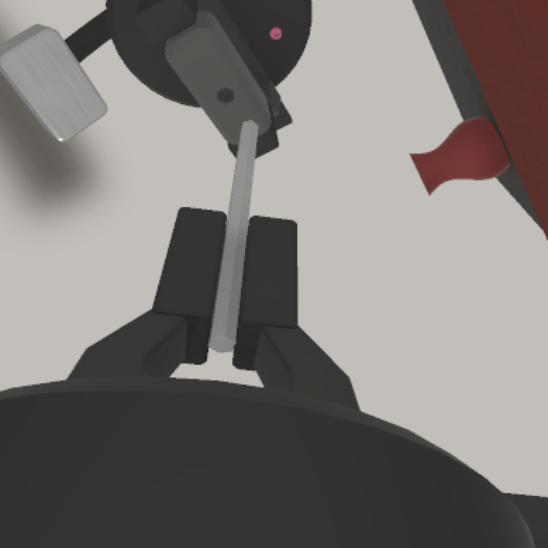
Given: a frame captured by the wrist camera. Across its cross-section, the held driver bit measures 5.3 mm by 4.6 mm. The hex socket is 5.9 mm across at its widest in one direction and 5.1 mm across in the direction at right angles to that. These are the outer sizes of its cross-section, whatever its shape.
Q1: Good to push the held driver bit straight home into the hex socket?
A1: Not yet. Swing the held driver bit's tail end 8 deg right, pivoting on its tip. Roll it 14 deg counterclockwise, as seen from its tail end. Shift the held driver bit 6.3 mm left and 3.6 mm to the near side. Then slide it straight in.
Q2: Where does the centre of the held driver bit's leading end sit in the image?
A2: [249, 126]
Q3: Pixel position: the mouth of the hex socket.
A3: [225, 96]
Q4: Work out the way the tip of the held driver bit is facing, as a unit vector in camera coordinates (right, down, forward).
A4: [0.04, -0.58, 0.81]
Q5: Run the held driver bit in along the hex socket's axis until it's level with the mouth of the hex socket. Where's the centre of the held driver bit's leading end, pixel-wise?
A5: [246, 104]
